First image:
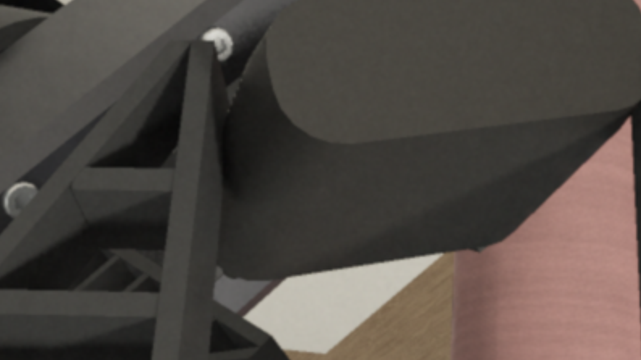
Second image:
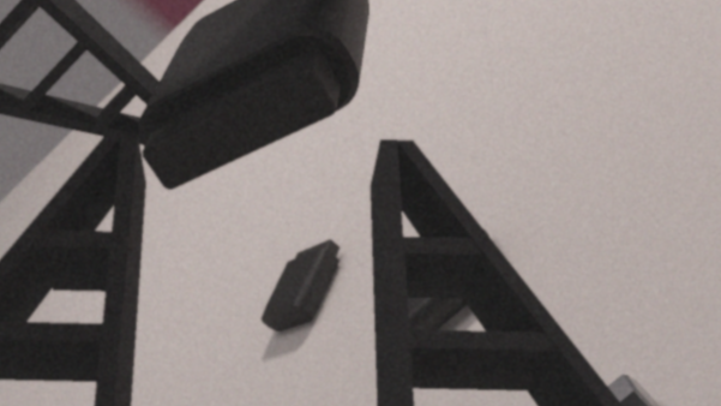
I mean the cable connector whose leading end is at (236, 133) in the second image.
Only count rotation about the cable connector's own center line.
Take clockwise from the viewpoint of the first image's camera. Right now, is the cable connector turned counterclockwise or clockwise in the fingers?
counterclockwise
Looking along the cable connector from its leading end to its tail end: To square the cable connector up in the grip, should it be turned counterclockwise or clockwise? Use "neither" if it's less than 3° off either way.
counterclockwise
